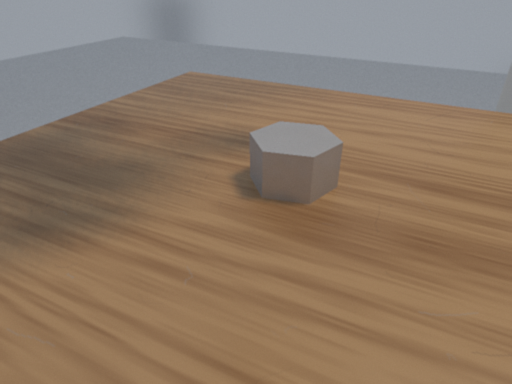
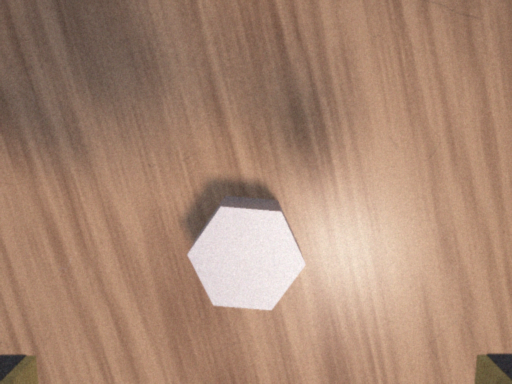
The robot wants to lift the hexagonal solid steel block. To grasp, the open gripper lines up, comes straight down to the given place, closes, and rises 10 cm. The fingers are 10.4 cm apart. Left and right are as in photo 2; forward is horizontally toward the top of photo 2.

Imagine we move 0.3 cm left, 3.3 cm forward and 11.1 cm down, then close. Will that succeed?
No.

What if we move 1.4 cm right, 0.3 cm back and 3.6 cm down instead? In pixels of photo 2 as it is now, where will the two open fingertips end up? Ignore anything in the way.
(137, 321) and (458, 320)

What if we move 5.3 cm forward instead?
(19, 158) and (493, 157)
